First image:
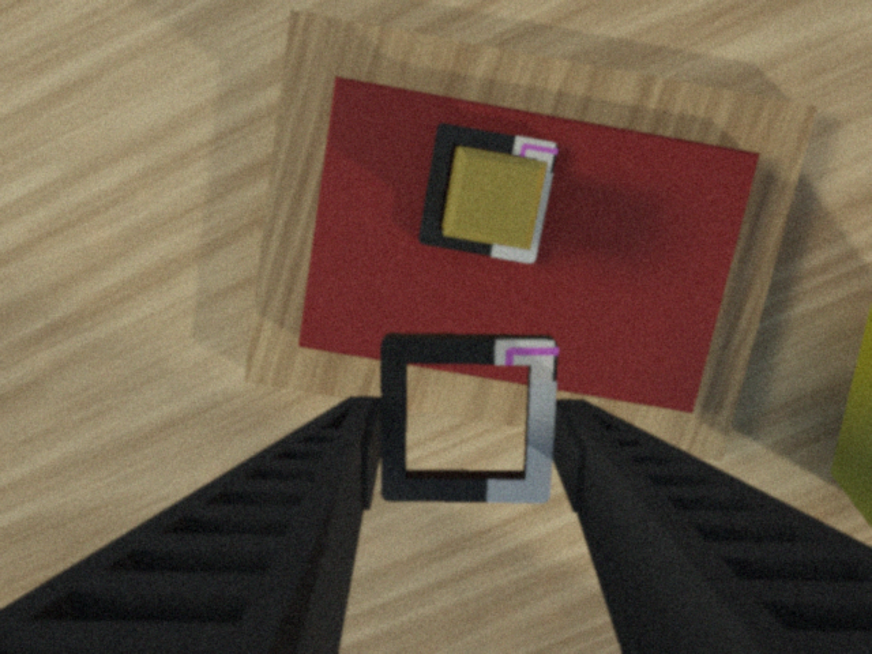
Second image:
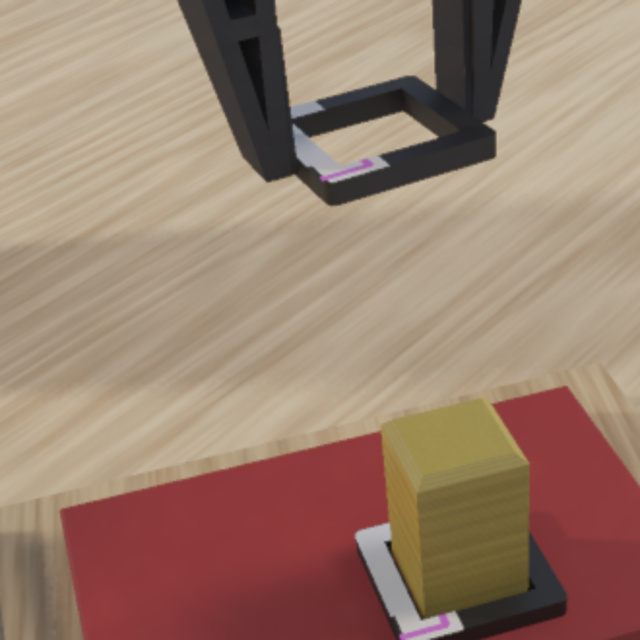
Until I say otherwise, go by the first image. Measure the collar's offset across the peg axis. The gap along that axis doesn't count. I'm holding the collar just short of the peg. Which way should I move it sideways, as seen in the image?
Right.
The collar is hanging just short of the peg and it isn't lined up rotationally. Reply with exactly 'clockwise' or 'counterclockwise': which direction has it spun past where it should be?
counterclockwise
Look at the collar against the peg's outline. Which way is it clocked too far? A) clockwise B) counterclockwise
B
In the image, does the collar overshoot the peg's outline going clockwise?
No.
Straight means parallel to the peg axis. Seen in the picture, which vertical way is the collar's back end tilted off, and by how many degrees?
Down, 2°
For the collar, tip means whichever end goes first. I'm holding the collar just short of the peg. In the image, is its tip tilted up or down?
Up
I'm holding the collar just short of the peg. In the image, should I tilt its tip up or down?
Down
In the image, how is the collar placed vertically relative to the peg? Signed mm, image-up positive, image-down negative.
-42 mm
